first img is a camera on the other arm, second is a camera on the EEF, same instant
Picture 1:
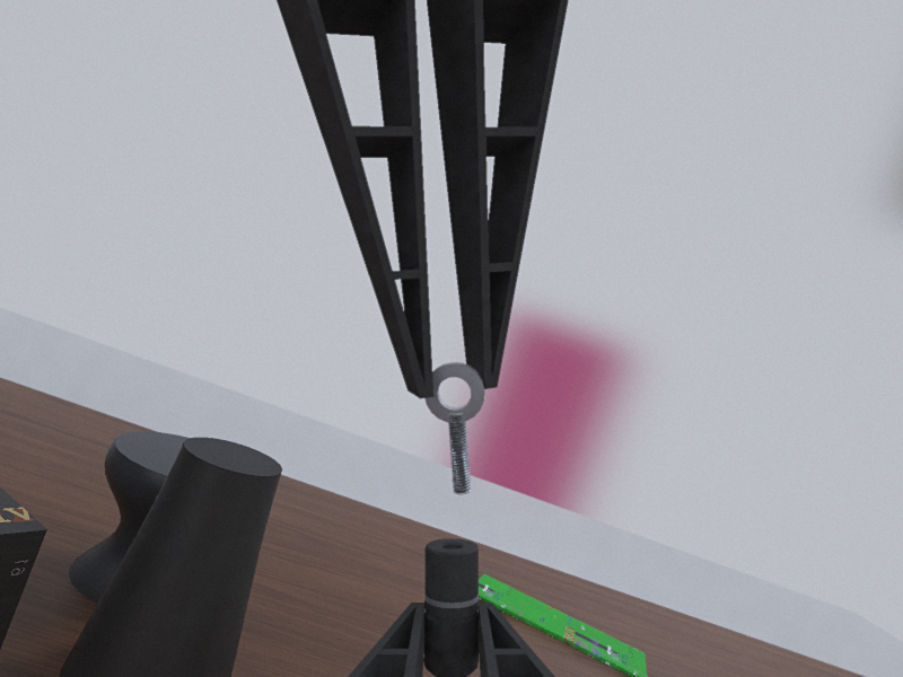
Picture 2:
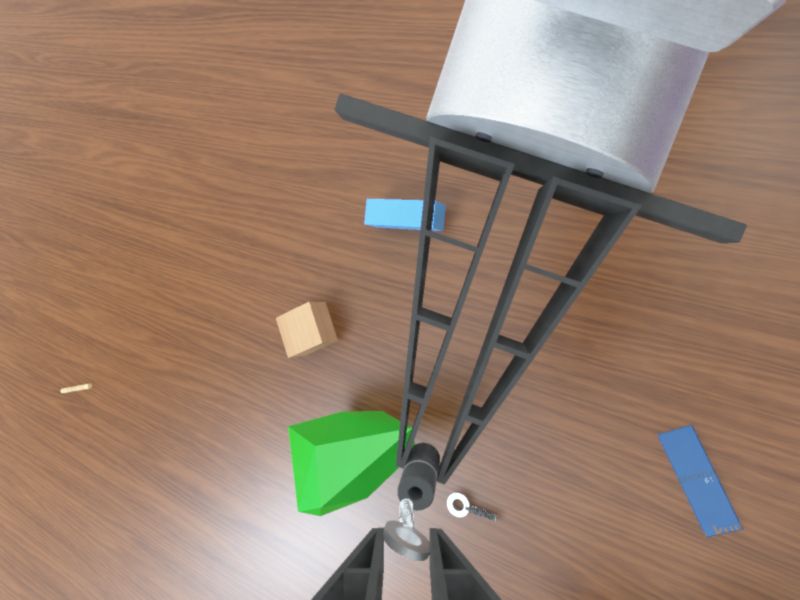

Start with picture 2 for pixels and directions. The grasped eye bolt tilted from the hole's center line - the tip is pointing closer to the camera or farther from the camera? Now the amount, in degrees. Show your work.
Tip at (406, 505)
20 mm back along its center line: (406, 537)
If it were straight, that would be at (395, 548)
The difference has a component of 12.4 px closer to the camera
At about 3.58 px/mm, that's 12.4 / 3.58 = 3.5 mm
Its tail end leans asin(3.5 / 20) = 10° that way, so its tip points farther from the camera
=> 10° farther

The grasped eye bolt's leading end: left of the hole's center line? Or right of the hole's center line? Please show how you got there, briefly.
Tip at (406, 505), hole at (415, 494)
Gap along the axis ≈ 12.2 mm
Pushed straight in, it lands at (411, 484)
Its miss has a component of 5.8 px left
Scale that way ≈ 3.23 px/mm
Offset = 5.8 / 3.23 = 1.8 mm
=> Left

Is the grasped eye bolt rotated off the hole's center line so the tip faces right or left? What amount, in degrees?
6° left

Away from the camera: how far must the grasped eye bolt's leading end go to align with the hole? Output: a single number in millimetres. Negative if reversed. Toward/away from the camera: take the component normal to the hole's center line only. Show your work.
Picture 2: tip at (406, 505), hole at (415, 494)
Picture 1: tip at (462, 491), hole at (452, 545)
Let g be the gap along the axis, d the offset away from picture 2's camera, and s the offset to the right in picture 2
s ≈ -1.8 mm
In picture 2 it looks 3.6 mm out along the axis: 0.5 g + 0.87 d + 0.01 s = 3.6
In picture 1 it looks 11.0 mm out along the axis: 0.96 g + 0.27 d - 0.03 s = 11.0
Solving: g = 12.2 mm, d = -2.9 mm
=> 2.9
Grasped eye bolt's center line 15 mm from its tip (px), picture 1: (457, 423)
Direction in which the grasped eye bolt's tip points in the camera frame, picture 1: [0.07, 0.99, 0.12]
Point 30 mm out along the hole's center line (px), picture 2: (401, 554)
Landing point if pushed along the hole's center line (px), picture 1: (461, 549)

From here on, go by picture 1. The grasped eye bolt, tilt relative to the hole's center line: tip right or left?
Right

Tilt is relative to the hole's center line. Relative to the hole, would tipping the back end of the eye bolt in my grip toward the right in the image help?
Yes
